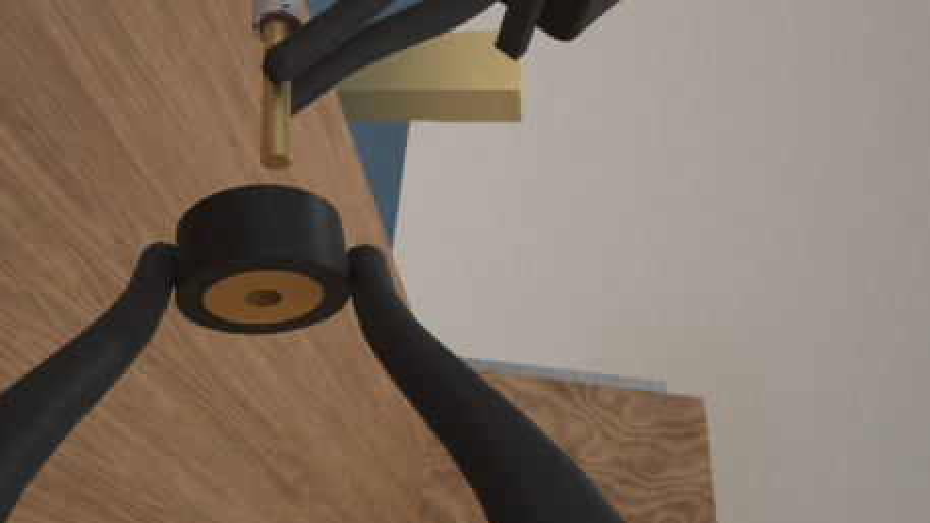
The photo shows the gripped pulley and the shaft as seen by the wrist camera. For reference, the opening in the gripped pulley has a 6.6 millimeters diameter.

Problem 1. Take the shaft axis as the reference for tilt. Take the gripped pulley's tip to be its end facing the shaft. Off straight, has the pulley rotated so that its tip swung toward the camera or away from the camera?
Away from the camera
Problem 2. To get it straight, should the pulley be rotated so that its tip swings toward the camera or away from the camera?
Toward the camera
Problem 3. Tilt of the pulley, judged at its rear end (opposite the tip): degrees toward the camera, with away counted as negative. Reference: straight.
2°
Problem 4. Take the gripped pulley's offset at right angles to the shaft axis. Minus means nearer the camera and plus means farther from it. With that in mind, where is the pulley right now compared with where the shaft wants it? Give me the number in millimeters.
+2.8 mm
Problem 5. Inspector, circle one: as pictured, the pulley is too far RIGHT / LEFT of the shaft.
Left
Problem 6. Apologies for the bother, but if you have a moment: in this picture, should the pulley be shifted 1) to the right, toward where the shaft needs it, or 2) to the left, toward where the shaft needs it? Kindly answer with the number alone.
1
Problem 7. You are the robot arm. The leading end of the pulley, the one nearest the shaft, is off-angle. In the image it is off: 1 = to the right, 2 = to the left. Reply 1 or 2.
2
